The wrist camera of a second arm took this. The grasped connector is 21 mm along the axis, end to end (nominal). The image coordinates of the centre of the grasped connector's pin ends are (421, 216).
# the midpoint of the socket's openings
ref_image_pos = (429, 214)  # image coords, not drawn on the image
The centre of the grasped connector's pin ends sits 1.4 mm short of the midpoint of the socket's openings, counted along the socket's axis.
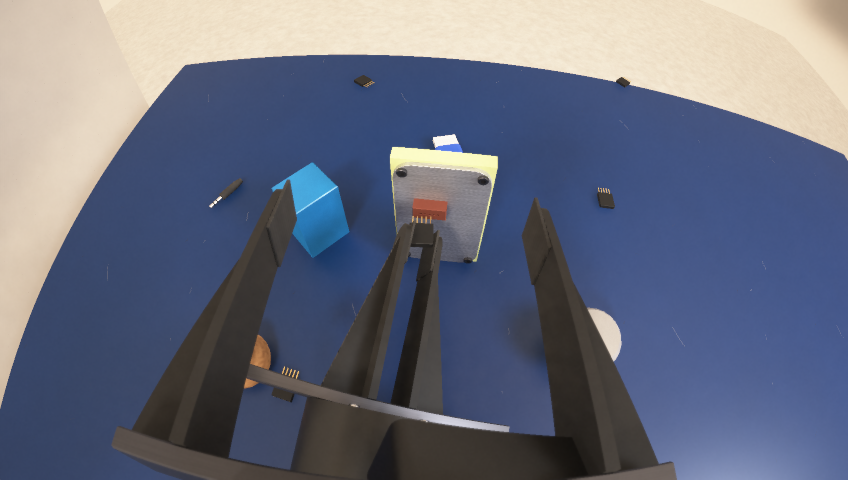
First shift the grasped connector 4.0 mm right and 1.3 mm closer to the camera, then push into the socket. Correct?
Not yet. Swing the grasped connector's back end 4° left and 6° farther from the camera, pivoting on its tip. Then make that move, and guide it straight in.

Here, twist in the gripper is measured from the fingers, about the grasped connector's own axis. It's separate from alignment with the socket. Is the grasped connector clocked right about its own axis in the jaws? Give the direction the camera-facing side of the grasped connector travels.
No
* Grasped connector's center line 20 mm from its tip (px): (420, 243)
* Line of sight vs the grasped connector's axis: 47°
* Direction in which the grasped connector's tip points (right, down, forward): [0.03, -0.77, 0.63]
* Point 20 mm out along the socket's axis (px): (425, 243)
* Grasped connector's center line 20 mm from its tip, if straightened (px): (417, 245)
